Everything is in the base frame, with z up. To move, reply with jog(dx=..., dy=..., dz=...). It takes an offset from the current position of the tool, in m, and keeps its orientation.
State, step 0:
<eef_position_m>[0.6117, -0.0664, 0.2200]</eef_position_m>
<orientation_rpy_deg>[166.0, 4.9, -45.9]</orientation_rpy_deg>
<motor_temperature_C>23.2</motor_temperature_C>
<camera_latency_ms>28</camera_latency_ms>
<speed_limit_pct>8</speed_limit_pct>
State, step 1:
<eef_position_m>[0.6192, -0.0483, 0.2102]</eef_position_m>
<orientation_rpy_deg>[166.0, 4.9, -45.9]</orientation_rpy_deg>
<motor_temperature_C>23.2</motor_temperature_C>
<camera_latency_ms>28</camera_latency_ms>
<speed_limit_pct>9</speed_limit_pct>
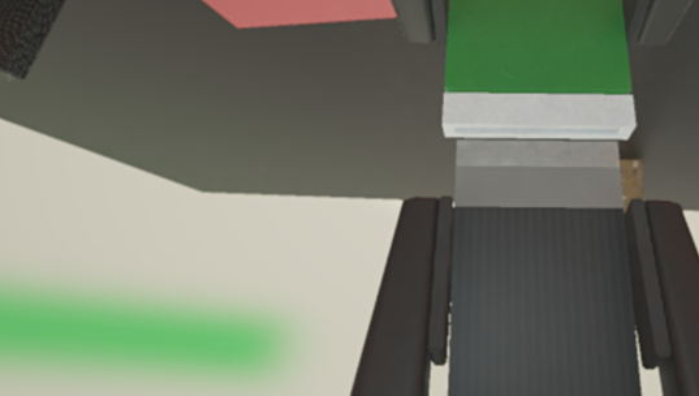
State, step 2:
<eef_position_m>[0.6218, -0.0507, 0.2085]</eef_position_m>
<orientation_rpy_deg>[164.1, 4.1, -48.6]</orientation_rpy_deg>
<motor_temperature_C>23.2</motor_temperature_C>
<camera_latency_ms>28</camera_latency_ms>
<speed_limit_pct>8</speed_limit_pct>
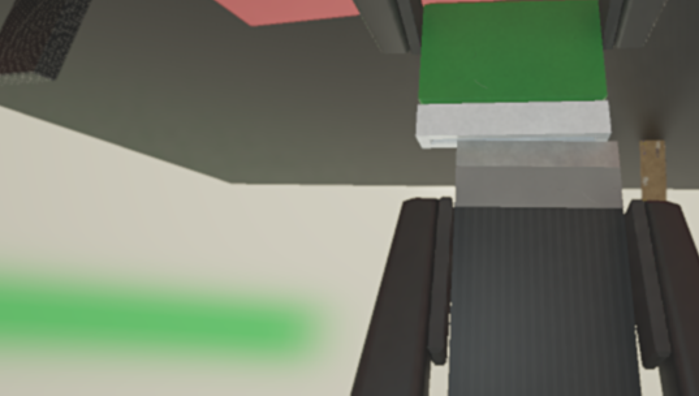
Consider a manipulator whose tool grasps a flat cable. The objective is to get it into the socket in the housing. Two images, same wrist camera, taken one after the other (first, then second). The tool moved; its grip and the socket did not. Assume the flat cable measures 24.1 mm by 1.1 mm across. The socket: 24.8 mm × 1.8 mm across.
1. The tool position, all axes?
[0.6218, -0.0507, 0.2085]
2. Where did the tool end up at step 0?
[0.6117, -0.0664, 0.2200]
